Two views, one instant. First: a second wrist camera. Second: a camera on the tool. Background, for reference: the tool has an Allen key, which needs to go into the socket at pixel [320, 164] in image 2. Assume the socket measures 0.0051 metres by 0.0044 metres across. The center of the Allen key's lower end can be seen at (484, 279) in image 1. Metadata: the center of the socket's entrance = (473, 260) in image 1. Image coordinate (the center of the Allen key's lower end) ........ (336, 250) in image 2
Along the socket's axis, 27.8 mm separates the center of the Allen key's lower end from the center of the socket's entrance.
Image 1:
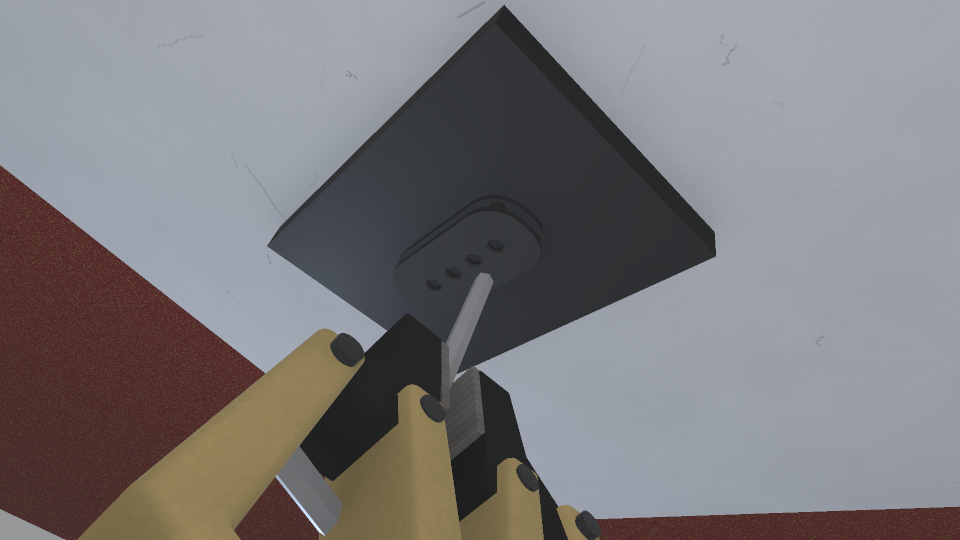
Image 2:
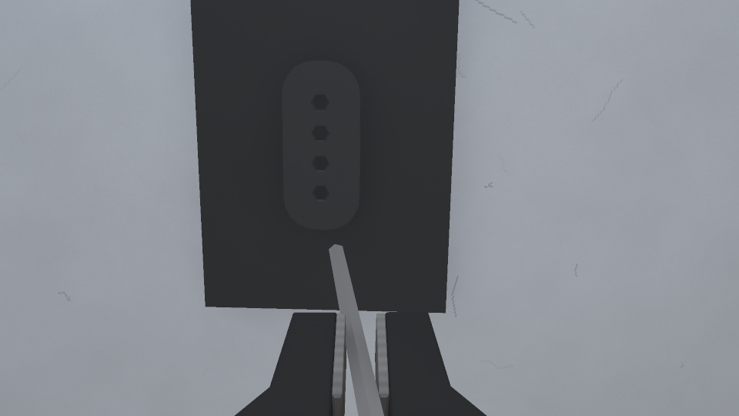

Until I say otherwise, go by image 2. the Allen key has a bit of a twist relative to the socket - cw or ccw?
cw

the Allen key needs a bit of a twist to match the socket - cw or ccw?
ccw

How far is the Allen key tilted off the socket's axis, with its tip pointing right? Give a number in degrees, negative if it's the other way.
-11

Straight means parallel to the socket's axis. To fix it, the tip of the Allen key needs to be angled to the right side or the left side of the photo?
It needs to be angled to the right side.

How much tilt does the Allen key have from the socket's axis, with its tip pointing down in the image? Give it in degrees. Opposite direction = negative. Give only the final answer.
-12

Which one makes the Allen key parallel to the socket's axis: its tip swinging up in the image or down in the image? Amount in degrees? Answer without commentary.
12° down

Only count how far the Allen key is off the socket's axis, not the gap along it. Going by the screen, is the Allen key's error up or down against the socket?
The error is down on the screen.
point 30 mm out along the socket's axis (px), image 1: (449, 335)
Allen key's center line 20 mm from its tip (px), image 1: (465, 324)
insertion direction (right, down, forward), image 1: [0.22, -0.71, 0.67]
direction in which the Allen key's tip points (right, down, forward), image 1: [0.21, -0.49, 0.84]
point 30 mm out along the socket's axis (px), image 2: (304, 170)
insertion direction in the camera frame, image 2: [0.03, -0.17, 0.99]
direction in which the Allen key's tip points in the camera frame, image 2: [-0.16, -0.36, 0.92]
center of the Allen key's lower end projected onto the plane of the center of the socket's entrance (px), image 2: (345, 230)
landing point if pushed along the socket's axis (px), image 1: (505, 208)

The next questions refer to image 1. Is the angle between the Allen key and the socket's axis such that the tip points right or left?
right

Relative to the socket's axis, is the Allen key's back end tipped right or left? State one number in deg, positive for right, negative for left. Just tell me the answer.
-4

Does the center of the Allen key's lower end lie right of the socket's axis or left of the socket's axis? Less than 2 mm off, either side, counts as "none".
right

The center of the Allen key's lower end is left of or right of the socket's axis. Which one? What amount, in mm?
4.5 mm right
